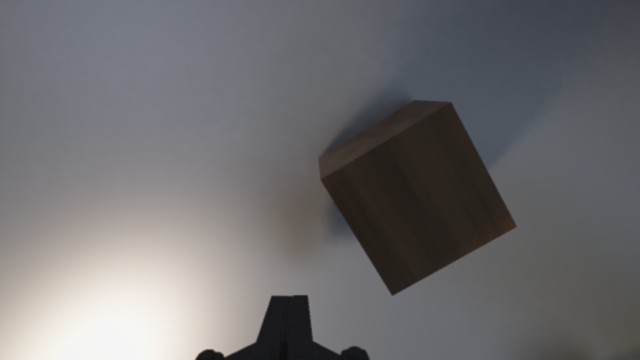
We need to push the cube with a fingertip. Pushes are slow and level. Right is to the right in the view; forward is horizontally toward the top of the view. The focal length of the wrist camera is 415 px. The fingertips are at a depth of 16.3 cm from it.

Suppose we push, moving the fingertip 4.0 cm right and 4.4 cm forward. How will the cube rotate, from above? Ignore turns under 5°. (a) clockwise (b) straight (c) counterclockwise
b

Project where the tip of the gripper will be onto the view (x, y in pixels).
[396, 206]
